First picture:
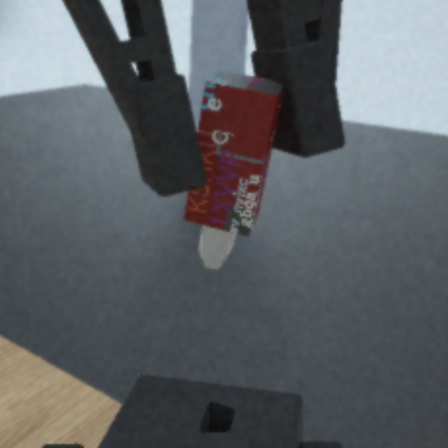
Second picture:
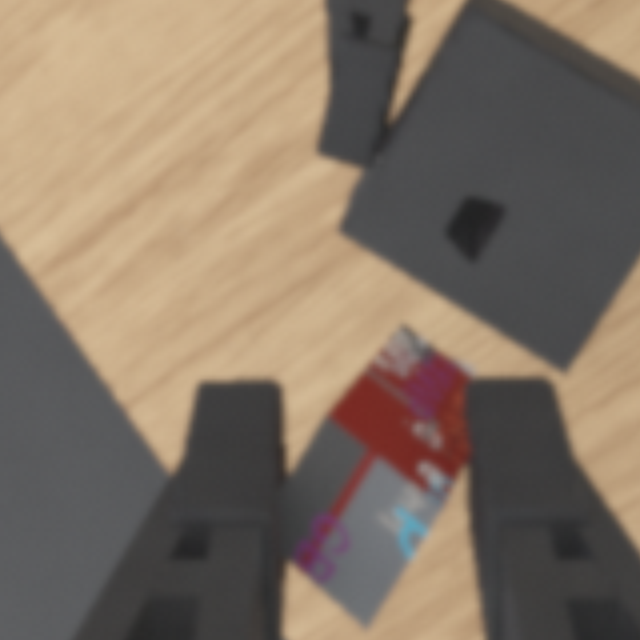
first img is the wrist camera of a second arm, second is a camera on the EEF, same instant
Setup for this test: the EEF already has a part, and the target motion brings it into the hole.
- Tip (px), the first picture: (213, 264)
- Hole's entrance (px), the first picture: (218, 418)
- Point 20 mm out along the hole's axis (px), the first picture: (211, 315)
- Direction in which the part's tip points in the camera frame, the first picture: [-0.12, 0.93, 0.35]
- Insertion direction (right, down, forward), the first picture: [0.09, 0.96, 0.27]
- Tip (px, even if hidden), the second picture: (444, 373)
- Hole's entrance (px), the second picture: (473, 225)
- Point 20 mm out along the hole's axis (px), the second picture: (469, 298)
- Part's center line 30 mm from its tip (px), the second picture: (352, 511)
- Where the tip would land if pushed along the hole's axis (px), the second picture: (453, 263)
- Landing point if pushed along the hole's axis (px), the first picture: (222, 398)

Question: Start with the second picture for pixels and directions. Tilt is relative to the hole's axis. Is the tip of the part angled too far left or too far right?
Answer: Too far right

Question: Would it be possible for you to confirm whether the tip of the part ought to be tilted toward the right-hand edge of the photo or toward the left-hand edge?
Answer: It ought to be tilted toward the left-hand edge.

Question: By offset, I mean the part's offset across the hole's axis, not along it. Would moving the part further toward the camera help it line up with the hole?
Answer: Yes

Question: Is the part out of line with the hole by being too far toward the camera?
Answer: No

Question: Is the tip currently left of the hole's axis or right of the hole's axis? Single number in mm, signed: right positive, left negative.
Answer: -2.0

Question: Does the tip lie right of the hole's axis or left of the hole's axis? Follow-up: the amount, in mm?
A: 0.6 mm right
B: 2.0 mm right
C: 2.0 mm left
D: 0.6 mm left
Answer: C

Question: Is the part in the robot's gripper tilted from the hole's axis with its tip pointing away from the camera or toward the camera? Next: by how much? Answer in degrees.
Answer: Away, 7°

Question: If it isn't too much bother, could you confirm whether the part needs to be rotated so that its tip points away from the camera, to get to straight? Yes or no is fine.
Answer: No

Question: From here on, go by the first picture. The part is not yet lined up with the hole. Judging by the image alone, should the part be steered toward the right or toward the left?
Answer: Toward the left

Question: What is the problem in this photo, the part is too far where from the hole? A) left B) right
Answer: B

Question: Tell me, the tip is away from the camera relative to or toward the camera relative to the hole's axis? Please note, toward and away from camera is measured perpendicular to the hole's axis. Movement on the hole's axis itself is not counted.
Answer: Away

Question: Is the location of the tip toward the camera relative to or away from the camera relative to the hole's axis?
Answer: Away
